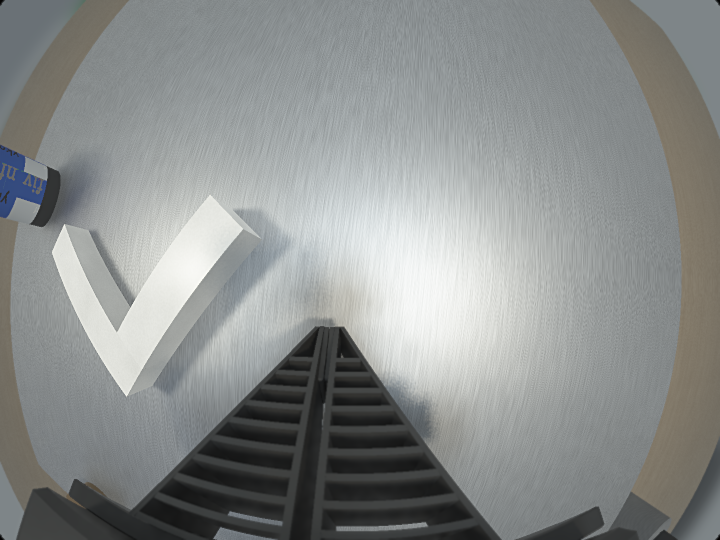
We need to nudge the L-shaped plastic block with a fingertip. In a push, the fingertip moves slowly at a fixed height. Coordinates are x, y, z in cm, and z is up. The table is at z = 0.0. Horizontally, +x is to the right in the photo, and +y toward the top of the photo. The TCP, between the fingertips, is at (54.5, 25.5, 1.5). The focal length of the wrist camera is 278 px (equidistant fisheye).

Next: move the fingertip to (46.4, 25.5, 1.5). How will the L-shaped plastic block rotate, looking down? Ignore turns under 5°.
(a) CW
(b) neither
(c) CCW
b

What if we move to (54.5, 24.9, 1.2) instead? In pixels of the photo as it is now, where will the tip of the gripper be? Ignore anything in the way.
(332, 353)

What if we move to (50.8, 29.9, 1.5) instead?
(236, 221)

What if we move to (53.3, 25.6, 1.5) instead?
(295, 336)
